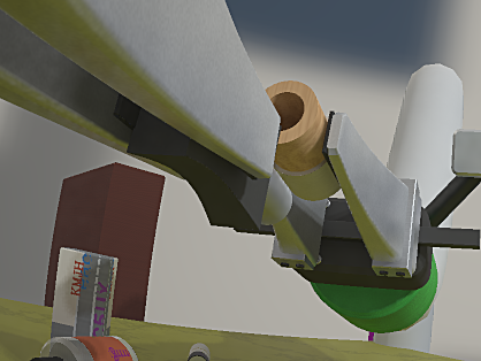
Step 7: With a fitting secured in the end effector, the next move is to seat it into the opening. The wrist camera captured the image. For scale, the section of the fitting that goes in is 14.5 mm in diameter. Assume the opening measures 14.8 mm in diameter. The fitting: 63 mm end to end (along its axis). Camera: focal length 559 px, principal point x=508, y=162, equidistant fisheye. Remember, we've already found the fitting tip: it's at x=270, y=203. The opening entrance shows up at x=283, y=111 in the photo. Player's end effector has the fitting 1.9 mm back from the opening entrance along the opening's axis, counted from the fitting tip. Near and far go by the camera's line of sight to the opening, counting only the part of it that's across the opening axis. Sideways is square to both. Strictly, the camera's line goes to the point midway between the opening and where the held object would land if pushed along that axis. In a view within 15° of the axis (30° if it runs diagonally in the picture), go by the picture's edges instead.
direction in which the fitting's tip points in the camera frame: [-0.05, 0.43, 0.90]
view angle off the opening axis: 36 degrees
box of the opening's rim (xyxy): [262, 92, 304, 130]

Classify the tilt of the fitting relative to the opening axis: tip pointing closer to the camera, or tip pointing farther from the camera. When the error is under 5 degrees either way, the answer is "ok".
ok
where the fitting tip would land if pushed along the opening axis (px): x=272, y=205

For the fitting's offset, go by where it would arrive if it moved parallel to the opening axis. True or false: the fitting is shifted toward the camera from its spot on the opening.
True

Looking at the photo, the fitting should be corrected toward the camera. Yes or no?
No
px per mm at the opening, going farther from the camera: 2.4
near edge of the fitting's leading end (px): x=281, y=219
